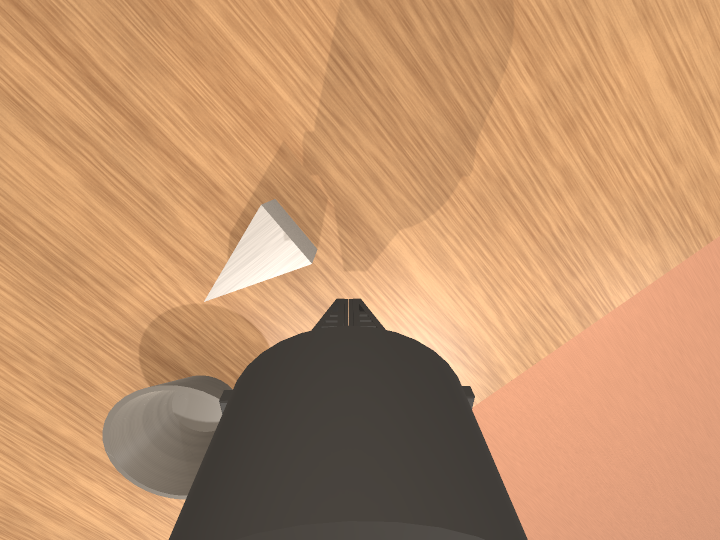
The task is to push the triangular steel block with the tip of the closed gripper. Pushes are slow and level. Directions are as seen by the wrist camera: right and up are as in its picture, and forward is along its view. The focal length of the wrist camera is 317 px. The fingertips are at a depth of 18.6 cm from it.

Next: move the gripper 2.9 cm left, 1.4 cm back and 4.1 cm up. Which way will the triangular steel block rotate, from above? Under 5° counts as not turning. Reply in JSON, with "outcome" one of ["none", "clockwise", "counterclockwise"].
{"outcome": "counterclockwise"}
